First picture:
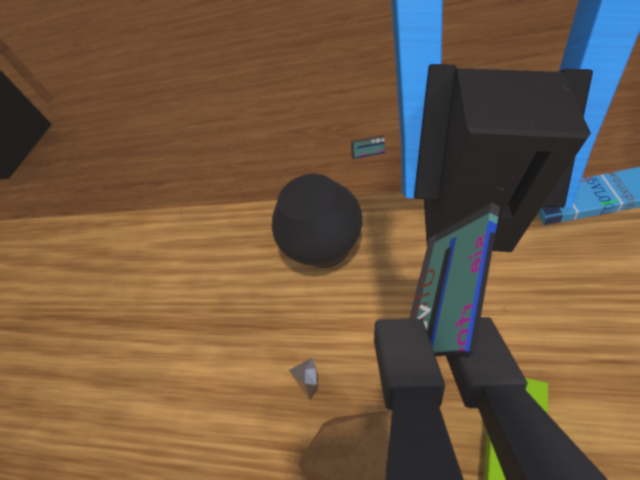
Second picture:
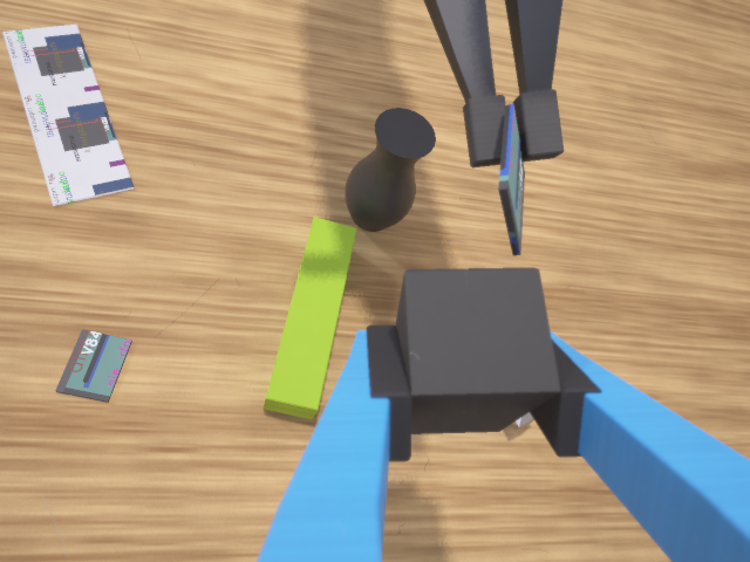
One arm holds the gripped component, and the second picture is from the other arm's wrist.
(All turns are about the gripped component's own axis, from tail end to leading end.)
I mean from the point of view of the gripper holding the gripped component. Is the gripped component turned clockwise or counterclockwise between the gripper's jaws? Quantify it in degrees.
19° clockwise

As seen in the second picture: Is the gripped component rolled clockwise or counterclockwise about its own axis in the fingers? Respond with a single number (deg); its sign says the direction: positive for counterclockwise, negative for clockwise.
19
